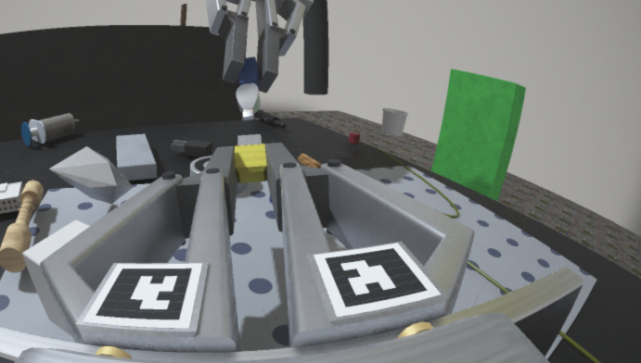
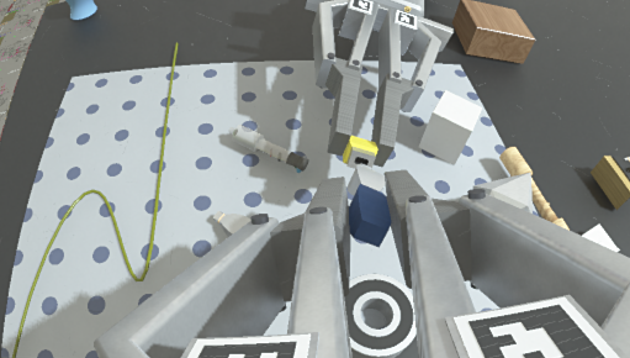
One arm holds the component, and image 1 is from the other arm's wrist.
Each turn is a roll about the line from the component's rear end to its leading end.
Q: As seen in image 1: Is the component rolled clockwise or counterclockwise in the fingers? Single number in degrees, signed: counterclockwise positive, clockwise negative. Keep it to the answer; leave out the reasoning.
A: +31
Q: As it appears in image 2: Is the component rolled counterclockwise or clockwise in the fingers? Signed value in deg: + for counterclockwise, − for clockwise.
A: -31
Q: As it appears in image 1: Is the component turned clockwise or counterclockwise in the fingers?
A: Counterclockwise
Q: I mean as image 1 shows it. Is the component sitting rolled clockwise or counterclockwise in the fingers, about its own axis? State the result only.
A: Counterclockwise
